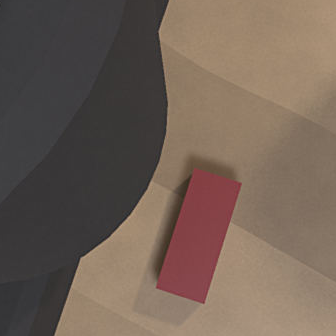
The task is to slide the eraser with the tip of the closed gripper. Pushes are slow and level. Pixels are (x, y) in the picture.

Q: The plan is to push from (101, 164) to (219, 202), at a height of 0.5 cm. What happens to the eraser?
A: It slides, and turns clockwise by about 35° (seen from above).
